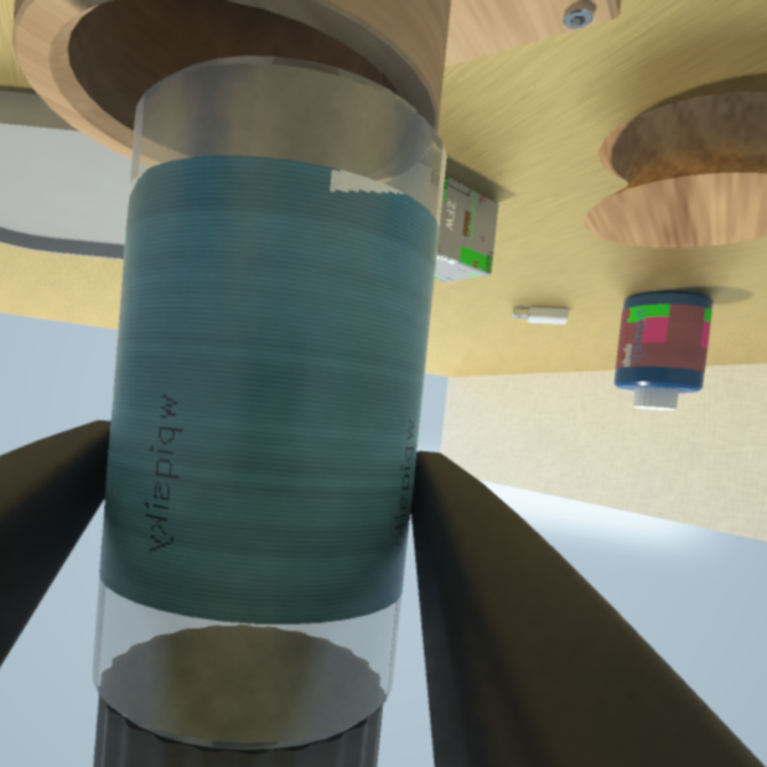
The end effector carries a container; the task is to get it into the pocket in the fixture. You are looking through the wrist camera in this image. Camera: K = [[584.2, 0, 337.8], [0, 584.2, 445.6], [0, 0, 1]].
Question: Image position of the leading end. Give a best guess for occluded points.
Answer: (295, 141)

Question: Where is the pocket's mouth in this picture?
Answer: (238, 119)

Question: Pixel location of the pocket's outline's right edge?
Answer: (389, 146)

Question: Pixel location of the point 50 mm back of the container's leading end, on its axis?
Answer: (264, 487)

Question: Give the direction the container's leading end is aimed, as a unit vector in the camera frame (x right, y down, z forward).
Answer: [0.10, -0.99, -0.05]

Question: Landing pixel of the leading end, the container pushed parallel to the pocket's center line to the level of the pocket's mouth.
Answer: (296, 125)

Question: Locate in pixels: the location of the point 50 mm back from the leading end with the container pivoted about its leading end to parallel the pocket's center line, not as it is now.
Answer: (264, 487)
